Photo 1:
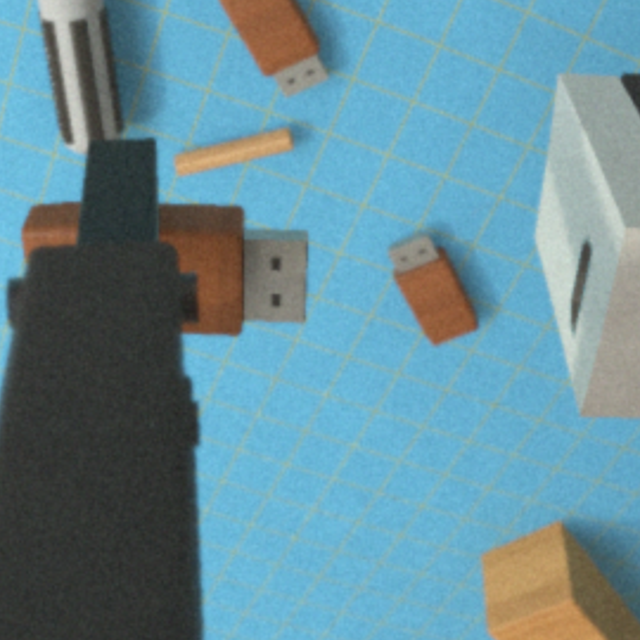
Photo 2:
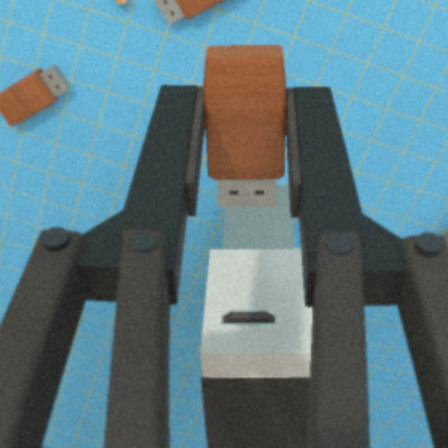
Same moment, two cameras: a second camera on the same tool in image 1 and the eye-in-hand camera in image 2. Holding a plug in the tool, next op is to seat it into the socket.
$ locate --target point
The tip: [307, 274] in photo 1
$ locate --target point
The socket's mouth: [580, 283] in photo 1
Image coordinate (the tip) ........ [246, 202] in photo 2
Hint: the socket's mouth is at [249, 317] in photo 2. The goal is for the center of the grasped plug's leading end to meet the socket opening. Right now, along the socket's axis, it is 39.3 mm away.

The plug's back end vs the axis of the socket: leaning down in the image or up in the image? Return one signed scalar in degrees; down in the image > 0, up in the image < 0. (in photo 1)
0
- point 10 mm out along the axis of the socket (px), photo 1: [512, 281]
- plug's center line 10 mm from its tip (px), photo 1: [236, 271]
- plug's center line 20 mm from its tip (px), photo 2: [245, 130]
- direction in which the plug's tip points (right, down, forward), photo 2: [0.01, 0.91, 0.42]
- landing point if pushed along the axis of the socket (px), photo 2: [248, 317]
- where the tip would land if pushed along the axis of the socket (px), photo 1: [580, 284]
